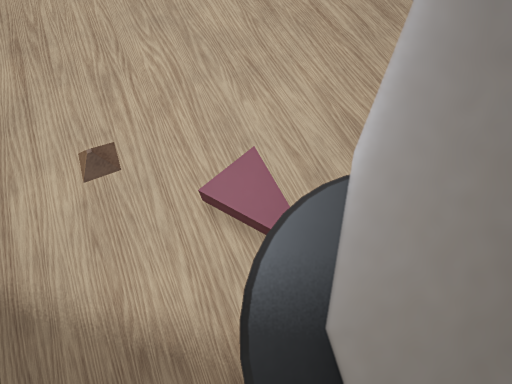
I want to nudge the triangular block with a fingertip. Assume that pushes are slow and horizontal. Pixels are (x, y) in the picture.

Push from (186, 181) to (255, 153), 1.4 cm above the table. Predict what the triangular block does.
It slides, and turns clockwise by about 10° (seen from above).
